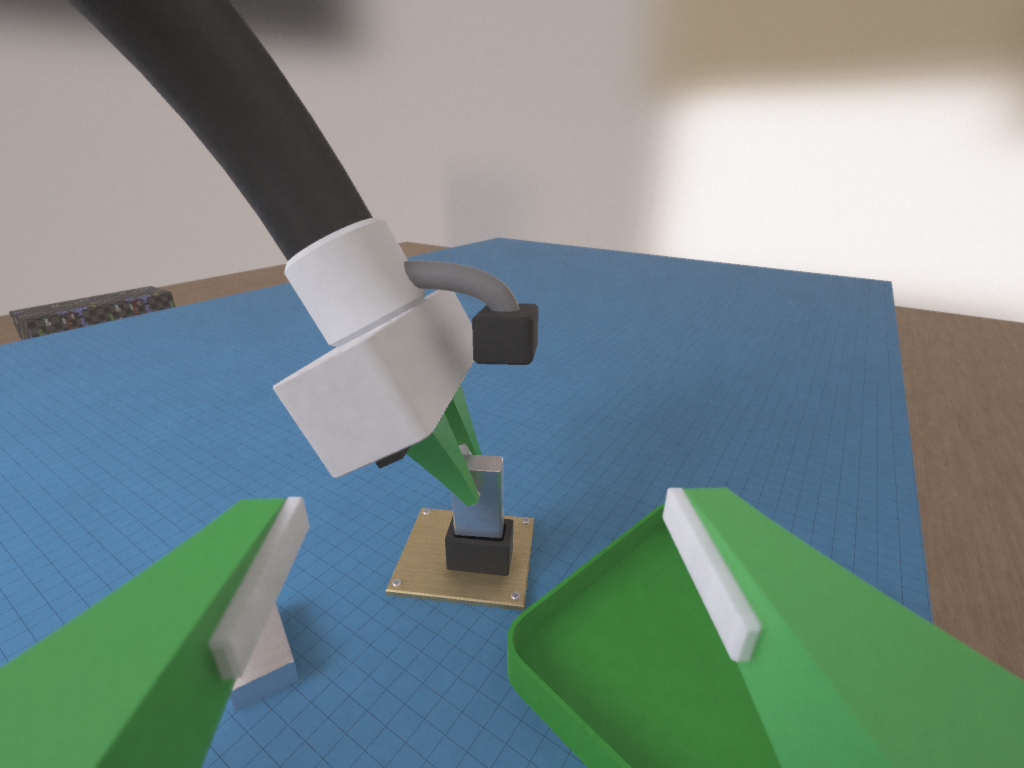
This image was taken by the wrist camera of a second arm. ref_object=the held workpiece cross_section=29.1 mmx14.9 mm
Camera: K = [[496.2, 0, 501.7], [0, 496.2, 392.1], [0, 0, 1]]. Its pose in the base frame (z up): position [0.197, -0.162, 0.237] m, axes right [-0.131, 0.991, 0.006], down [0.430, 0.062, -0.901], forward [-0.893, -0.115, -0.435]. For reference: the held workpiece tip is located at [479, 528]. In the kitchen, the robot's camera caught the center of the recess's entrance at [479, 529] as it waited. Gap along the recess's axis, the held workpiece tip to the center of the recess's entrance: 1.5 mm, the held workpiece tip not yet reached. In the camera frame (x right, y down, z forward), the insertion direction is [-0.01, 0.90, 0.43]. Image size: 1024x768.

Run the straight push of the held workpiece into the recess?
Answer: Yes. It's lined up and straight, so push it straight in.
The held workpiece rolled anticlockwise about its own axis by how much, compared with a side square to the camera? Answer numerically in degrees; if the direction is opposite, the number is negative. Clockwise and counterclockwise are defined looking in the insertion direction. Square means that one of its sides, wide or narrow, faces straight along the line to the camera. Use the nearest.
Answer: -11
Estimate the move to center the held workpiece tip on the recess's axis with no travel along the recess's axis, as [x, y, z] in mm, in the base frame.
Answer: [-0.2, 0.2, 0.0]
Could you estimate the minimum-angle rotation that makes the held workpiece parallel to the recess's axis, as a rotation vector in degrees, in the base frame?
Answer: [-1, -2, 0]
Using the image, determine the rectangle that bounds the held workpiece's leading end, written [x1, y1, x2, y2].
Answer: [453, 518, 504, 538]
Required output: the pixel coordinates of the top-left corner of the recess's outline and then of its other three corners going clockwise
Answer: [457, 518], [507, 523], [503, 542], [451, 537]
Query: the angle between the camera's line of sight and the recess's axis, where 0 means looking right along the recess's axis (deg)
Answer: 49°
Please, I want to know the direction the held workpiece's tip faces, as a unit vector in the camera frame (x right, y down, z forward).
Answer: [0.01, 0.89, 0.46]
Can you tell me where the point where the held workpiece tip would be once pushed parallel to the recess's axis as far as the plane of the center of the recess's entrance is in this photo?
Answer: [479, 530]
